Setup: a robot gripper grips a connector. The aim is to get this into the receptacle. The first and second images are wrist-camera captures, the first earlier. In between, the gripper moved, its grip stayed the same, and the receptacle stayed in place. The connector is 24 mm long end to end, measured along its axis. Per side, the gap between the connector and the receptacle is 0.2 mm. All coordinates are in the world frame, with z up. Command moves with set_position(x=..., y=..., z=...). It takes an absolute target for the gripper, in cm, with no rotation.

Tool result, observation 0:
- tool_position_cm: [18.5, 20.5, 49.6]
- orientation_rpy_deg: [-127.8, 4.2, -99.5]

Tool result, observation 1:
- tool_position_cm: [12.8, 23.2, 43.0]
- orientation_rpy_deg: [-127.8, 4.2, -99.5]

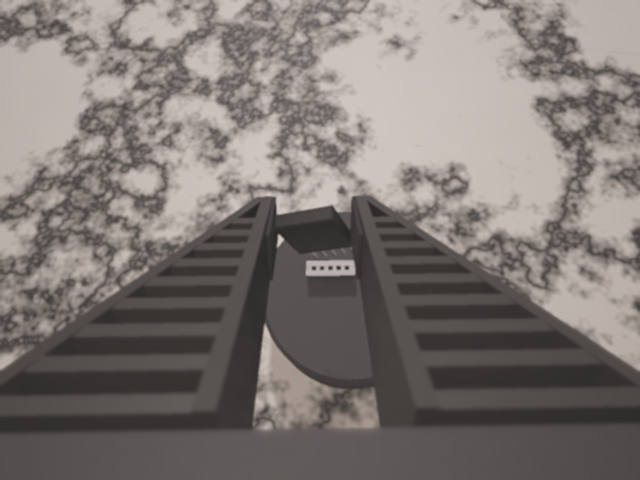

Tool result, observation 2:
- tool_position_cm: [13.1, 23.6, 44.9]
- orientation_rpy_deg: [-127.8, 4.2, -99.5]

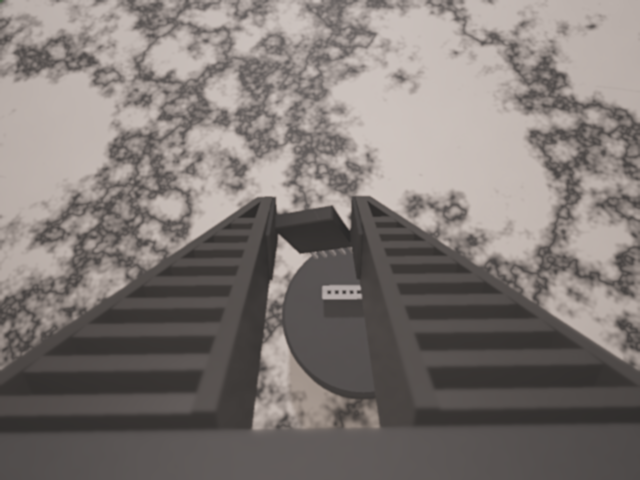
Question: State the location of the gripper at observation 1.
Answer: [12.8, 23.2, 43.0]
